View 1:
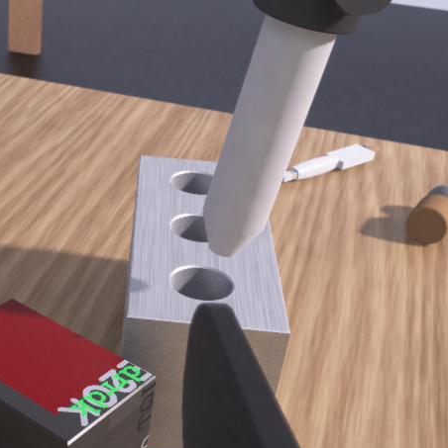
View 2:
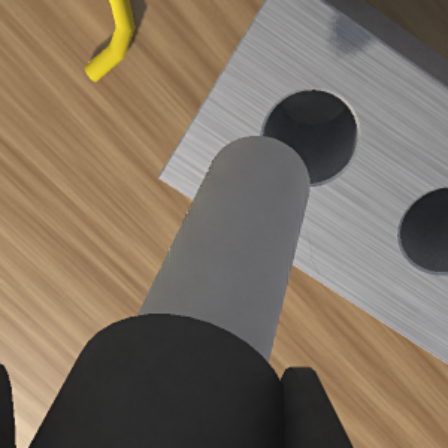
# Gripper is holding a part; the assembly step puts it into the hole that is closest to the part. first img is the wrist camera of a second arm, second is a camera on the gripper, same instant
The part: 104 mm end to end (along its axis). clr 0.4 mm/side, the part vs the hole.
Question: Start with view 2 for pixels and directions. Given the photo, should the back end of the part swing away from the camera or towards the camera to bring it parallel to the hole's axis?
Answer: Towards

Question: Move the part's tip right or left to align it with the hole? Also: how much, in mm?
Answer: Right, 7.7 mm

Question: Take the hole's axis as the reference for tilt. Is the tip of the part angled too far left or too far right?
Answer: Too far right

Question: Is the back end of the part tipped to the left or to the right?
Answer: left
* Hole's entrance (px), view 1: (201, 282)
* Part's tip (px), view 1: (222, 249)
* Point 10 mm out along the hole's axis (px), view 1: (205, 255)
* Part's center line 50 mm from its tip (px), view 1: (276, 94)
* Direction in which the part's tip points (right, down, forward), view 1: [-0.19, 0.81, 0.55]
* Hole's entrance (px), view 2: (309, 139)
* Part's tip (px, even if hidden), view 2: (267, 159)
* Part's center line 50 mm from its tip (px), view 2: (215, 304)
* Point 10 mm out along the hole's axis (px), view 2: (308, 152)
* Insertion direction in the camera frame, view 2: [0.19, -0.52, 0.83]
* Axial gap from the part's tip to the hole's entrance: 16.5 mm
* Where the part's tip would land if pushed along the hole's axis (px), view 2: (273, 136)
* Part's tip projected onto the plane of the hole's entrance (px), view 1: (214, 294)

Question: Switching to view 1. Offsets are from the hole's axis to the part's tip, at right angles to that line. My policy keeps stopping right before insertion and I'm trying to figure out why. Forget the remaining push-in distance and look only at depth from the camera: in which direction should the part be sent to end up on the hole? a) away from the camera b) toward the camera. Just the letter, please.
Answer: a
